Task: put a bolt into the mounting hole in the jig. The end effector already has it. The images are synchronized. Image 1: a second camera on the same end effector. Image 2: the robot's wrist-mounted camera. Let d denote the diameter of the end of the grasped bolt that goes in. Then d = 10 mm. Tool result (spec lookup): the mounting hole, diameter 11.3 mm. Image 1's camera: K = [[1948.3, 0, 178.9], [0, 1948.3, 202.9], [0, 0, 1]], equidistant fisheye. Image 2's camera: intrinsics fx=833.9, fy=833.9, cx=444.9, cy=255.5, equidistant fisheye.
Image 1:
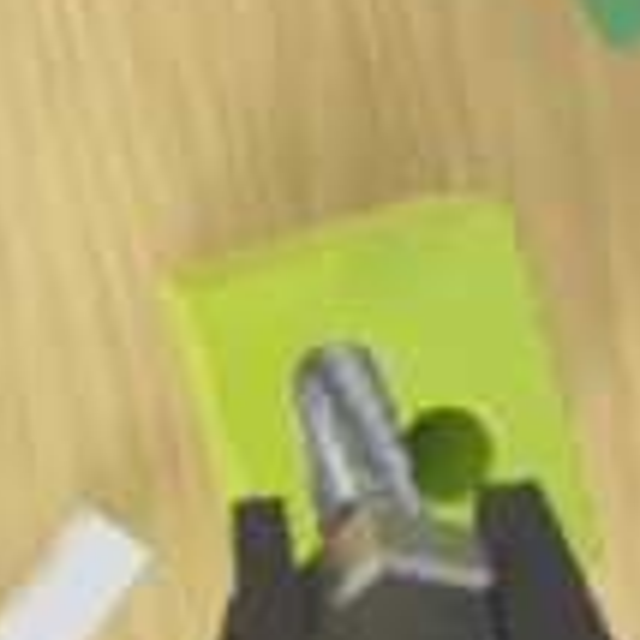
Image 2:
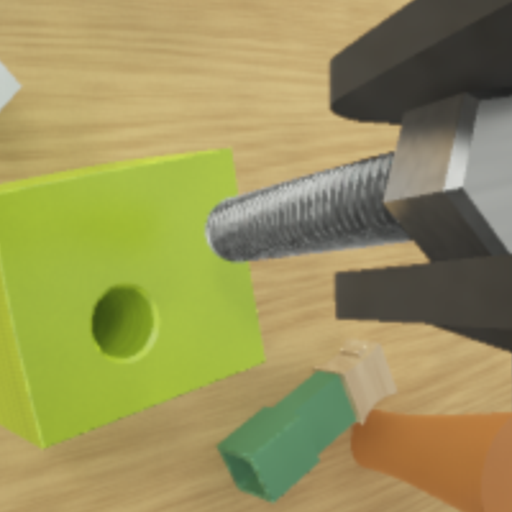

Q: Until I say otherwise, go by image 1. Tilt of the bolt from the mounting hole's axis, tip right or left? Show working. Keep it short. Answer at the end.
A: Tip at (336, 381)
50 mm back along its center line: (388, 581)
If it were straight, that would be at (437, 447)
The difference has a component of 43.9 px left
At about 12.08 px/mm, that's 43.9 / 12.08 = 3.6 mm
Its tail end leans asin(3.6 / 50) = 4° that way, so its tip points right
Answer: Right
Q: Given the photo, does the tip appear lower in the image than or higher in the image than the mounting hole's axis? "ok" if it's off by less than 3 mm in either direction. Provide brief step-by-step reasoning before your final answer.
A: Tip at (336, 381), mounting hole at (449, 454)
Gap along the axis ≈ 13.8 mm
Pushed straight in, it lands at (316, 368)
Its miss has a component of 88.3 px up in the image
Scale that way ≈ 8.74 px/mm
Offset = 88.3 / 8.74 = 10.1 mm
Answer: Higher
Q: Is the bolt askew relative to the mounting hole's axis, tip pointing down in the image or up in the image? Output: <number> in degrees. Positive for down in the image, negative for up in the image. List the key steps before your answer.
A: Tip at (336, 381)
50 mm back along its center line: (388, 581)
If it were straight, that would be at (437, 447)
The difference has a component of 135.9 px down in the image
At about 12.11 px/mm, that's 135.9 / 12.11 = 11.2 mm
Its tail end leans asin(11.2 / 50) = 13° that way, so its tip points up in the image
Answer: -13
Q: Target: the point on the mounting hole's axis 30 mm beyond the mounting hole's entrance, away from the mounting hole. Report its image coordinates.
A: (515, 497)
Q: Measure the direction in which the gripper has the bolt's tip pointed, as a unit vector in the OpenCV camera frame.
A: [-0.01, -0.24, 0.97]
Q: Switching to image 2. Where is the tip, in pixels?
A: (233, 230)
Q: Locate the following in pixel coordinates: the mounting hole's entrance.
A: (125, 323)
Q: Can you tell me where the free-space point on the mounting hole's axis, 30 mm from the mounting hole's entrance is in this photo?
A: (237, 345)
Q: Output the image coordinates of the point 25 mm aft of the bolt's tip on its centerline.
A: (313, 214)
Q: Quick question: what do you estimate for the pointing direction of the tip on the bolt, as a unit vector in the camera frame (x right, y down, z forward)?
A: [-0.62, 0.06, 0.79]
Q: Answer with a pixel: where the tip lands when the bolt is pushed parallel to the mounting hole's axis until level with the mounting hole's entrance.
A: (184, 230)
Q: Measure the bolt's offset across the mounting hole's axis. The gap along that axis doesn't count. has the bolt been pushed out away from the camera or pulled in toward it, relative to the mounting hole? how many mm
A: pushed out away from the camera, 9.6 mm
